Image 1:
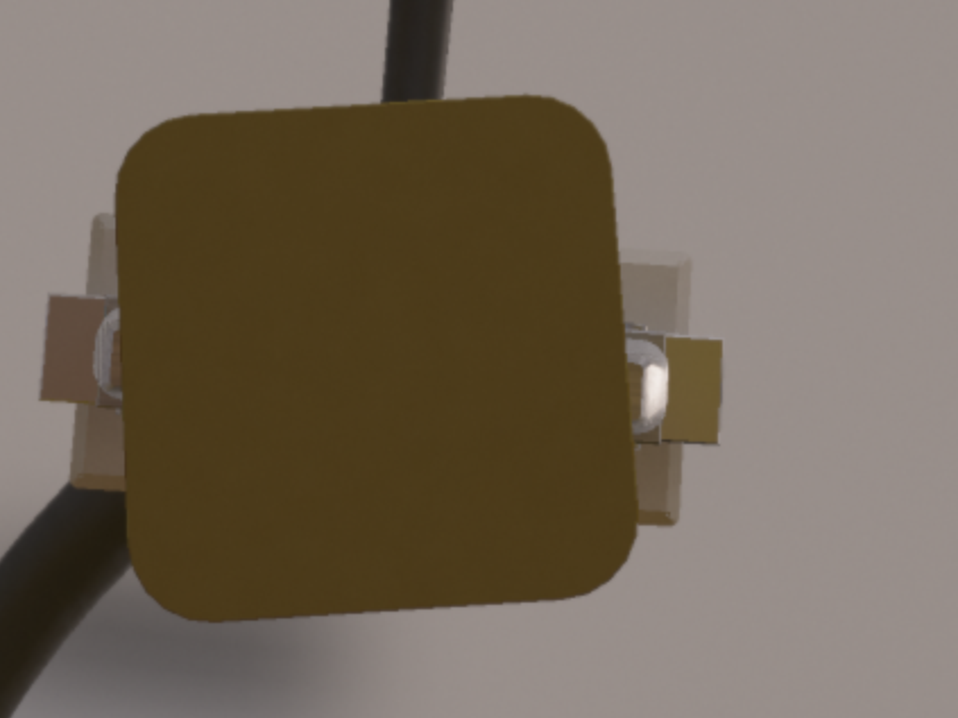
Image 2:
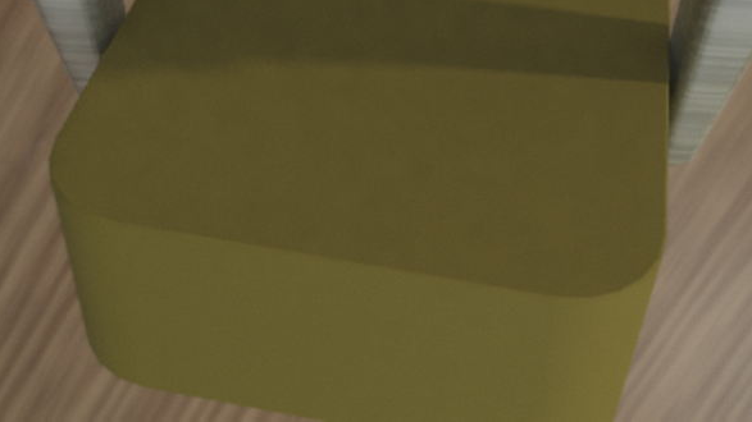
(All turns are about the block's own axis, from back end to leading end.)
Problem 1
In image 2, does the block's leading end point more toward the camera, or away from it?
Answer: Away
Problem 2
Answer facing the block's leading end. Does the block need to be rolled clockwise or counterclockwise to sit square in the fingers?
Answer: Clockwise
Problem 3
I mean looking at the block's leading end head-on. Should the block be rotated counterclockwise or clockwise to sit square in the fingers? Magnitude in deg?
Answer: 7 degrees clockwise
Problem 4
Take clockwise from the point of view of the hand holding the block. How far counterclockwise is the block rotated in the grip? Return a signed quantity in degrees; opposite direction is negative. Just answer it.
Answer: -7
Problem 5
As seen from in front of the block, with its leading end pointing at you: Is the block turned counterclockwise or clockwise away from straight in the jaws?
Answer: Counterclockwise
